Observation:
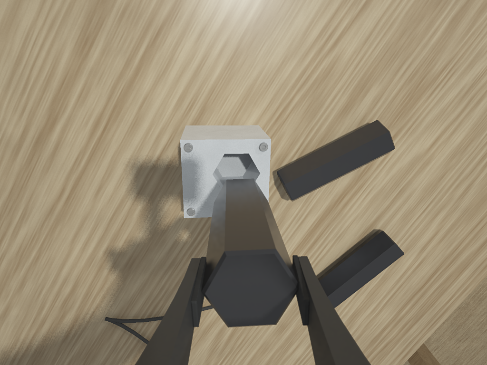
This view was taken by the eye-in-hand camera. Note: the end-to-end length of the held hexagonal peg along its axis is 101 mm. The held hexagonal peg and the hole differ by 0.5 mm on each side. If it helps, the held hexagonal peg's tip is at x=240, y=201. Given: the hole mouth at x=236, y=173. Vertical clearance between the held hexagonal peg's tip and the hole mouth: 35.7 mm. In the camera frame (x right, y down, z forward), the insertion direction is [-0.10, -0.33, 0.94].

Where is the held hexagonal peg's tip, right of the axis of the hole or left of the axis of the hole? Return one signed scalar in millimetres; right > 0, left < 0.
-1.9
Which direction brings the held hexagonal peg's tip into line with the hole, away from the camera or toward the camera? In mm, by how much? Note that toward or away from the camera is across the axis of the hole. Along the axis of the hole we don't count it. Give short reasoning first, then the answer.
Leading end at x=240, y=201, hole at x=236, y=173
Gap along the axis ≈ 35.7 mm
Pushed straight in, it lands at x=236, y=182
Its miss has a component of 8.5 px away from the camera
Scale that way ≈ 1.26 px/mm
Offset = 8.5 / 1.26 = 6.7 mm
=> toward, 6.7 mm
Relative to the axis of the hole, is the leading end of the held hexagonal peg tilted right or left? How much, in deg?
right, 2°
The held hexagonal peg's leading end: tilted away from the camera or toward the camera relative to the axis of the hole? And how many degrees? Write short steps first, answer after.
If it were straight, the held hexagonal peg would be seen about 23° from end-on
It's seen about 18° from end-on
Its back end leans 23 - 18 = 5° toward the camera, so its leading end points away from the camera
=> away, 5°
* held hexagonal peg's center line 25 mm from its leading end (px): x=242, y=214
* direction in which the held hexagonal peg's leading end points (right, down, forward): [-0.04, -0.25, 0.97]
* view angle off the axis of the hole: 18°
